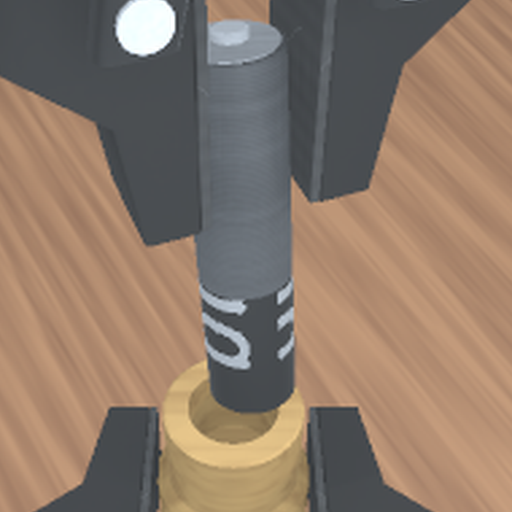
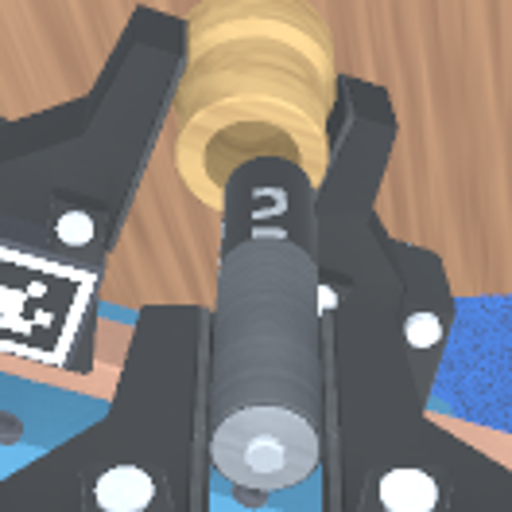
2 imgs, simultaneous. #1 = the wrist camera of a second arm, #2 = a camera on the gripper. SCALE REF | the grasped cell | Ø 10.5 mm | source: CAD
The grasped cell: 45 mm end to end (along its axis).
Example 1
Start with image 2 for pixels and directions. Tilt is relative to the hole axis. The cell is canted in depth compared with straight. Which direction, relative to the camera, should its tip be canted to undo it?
Toward the camera
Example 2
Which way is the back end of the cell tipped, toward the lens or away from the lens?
Toward the lens
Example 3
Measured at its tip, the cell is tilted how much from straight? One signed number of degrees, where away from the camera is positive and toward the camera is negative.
+8.3°
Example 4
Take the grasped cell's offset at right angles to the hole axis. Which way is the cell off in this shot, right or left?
It's off to the right.
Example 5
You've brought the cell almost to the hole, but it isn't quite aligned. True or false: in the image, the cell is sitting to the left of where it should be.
False
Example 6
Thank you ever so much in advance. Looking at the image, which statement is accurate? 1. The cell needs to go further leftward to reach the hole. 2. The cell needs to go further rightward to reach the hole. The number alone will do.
1
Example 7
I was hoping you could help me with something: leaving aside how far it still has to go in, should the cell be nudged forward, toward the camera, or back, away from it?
forward
